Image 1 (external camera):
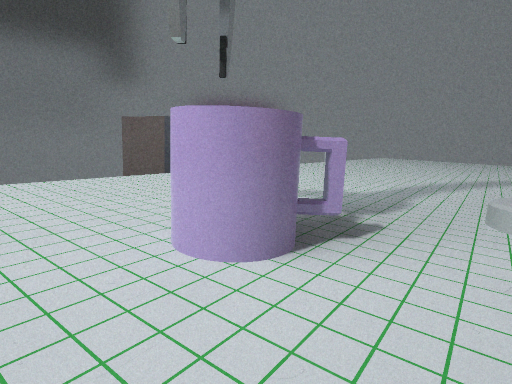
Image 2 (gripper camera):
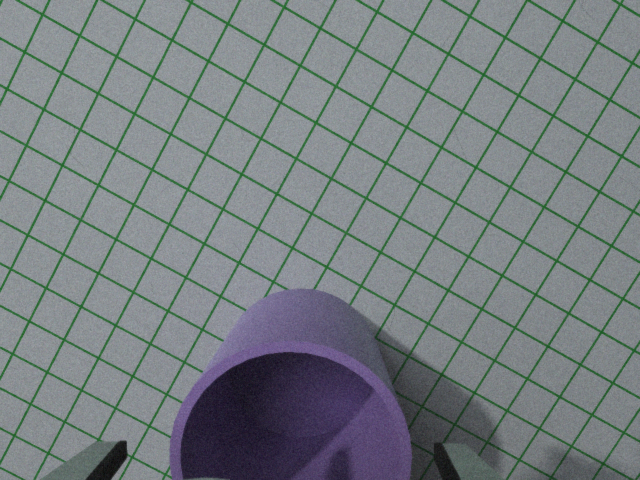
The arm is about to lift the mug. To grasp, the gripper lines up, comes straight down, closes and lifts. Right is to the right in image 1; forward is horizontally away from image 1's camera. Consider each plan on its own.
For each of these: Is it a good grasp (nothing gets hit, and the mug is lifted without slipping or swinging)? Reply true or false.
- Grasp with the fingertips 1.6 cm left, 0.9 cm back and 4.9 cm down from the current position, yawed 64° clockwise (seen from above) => true
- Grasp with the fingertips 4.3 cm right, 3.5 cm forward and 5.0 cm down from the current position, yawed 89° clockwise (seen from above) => false
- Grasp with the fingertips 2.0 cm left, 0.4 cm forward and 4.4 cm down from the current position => false
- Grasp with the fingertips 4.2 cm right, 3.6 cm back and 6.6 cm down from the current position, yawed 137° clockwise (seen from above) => true
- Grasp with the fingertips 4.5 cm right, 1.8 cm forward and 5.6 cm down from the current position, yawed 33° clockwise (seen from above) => true
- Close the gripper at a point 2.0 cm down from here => false
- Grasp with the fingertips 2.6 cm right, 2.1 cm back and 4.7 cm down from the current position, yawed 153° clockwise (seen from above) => true
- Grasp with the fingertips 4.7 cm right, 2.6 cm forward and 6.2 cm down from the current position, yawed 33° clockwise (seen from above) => true
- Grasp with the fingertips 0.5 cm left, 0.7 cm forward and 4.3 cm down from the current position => false
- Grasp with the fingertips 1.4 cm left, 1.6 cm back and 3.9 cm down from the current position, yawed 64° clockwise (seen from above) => true
